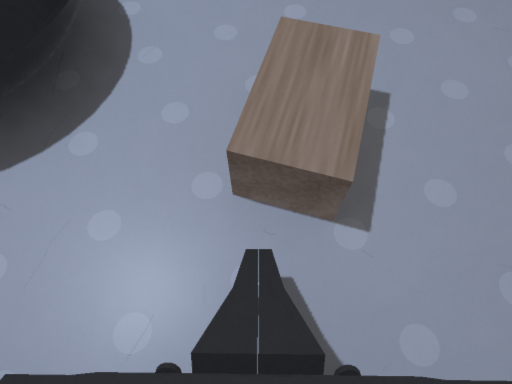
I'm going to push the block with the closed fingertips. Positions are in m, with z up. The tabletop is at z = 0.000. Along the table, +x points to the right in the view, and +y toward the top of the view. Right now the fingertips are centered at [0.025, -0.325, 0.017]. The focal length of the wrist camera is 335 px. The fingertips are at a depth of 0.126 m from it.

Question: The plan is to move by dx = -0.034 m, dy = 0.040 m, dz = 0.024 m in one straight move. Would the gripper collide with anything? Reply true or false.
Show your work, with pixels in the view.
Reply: Path of the gripper's tip: [258, 269] to [166, 145]
Height above the table: 0.017 m to 0.041 m
Nothing is in the way.
Answer: false
